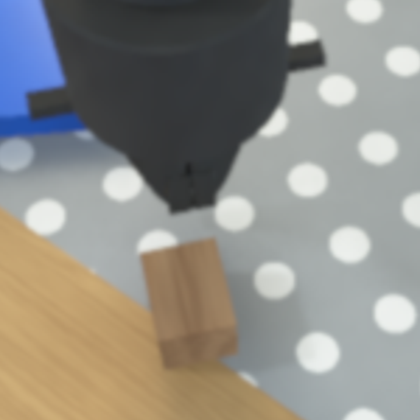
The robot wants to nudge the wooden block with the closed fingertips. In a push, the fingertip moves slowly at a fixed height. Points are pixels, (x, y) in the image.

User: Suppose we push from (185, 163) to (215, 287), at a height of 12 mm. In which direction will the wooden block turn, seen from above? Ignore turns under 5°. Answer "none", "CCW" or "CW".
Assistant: CW
